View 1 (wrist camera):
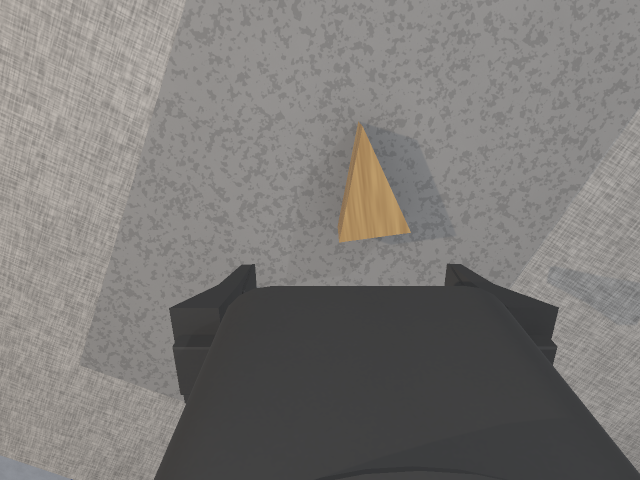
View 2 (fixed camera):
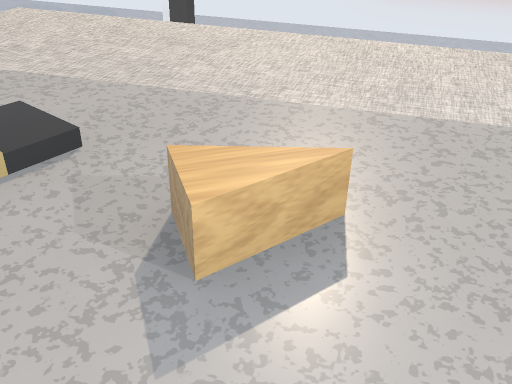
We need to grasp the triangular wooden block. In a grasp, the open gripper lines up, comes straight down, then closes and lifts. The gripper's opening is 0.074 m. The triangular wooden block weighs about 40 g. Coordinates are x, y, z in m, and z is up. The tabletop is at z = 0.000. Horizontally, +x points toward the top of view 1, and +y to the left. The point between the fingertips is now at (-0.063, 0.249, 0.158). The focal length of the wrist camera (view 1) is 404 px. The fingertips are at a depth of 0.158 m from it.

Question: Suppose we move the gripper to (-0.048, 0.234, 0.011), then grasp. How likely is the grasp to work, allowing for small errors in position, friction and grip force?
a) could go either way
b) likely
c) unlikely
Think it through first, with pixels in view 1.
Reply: Open fingertips: (307, 166) and (410, 165)
Their height above the table: 0.011 m
Way in: clear.
The fingers overlap it by 0.024 m from their tips.
Width at the pads: 0.024 m
Once gripped, the pads press on it about 20° from head-on.
Weight: about 40 g
Center of mass: (368, 196), 0.020 m horizontally from the middle of where it's gripped
The pads can hold that.
Answer: b

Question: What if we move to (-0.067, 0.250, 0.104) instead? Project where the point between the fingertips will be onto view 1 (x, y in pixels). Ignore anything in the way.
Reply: (342, 238)

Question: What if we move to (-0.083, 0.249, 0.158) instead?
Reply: (349, 321)
